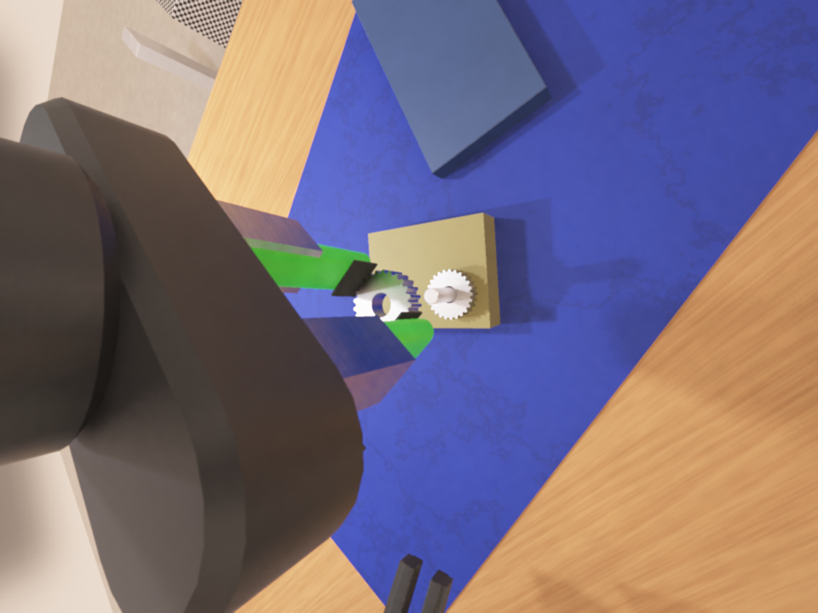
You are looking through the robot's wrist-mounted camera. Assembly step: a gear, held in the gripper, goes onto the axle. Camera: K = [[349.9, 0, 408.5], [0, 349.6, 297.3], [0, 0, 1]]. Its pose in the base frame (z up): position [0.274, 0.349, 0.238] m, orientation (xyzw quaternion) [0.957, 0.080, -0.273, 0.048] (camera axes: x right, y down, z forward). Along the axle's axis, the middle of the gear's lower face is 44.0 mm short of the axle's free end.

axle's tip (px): (430, 296)
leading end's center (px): (392, 305)
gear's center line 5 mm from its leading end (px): (386, 305)
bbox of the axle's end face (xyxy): [424, 289, 437, 303]
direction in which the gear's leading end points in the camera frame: [0.53, 0.02, 0.85]
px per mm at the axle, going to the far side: 1.5
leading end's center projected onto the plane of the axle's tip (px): (434, 300)
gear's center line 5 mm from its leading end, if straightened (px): (386, 305)
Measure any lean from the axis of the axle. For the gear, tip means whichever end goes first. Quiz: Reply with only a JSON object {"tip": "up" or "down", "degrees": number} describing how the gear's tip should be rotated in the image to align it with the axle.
{"tip": "up", "degrees": 4}
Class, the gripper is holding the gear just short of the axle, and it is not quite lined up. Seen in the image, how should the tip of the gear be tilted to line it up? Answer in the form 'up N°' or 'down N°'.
up 4°
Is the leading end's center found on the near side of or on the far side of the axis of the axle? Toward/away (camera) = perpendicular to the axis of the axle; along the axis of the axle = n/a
near side
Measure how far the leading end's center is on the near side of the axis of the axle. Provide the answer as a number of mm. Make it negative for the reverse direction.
2.5
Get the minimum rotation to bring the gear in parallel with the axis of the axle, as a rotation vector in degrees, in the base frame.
[4, 1, 0]
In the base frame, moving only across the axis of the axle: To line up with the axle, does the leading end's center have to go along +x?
no
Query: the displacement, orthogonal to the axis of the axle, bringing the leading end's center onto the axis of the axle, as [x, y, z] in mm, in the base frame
[-3.1, 1.7, 0.0]
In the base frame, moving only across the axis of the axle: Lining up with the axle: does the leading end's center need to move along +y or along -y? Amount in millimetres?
1.7 mm +y
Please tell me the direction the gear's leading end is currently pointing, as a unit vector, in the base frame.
[0.01, -0.07, -1.00]
